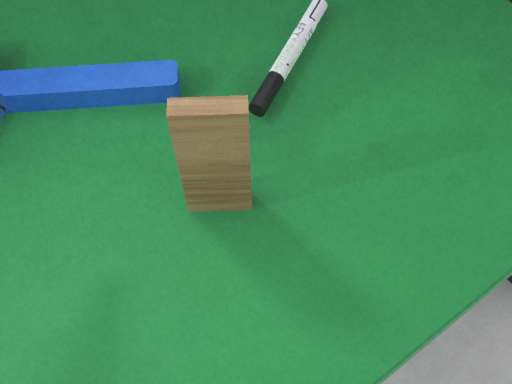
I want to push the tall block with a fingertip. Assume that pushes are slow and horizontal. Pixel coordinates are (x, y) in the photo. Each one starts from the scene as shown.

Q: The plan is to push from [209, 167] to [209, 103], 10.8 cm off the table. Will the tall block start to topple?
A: Yes

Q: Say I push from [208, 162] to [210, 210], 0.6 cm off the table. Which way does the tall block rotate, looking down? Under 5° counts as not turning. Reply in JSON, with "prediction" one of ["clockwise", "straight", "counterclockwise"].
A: {"prediction": "counterclockwise"}
